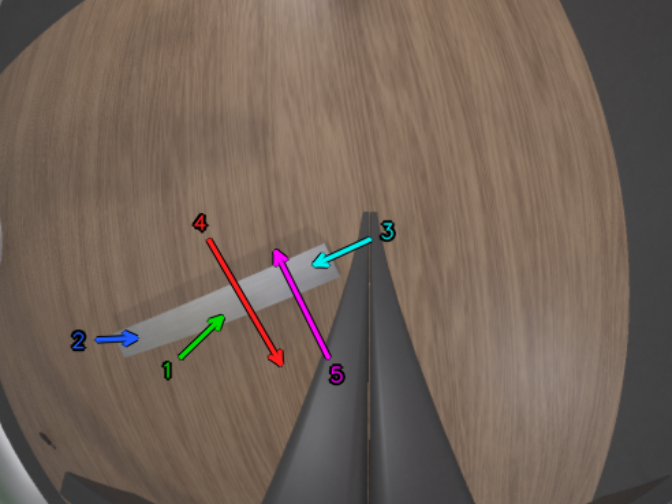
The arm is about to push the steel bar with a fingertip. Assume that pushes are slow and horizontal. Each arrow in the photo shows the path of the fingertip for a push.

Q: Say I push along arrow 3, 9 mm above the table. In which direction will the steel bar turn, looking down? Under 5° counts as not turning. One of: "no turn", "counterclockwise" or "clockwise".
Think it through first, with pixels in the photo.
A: The push goes from [369, 239] to [315, 264].
In the photo, it goes mostly left.
The center of mass is at [205, 312].
The push's line passes through the center of mass.
Pushing left, through the center of mass, slides it with almost no turn.
Answer: no turn
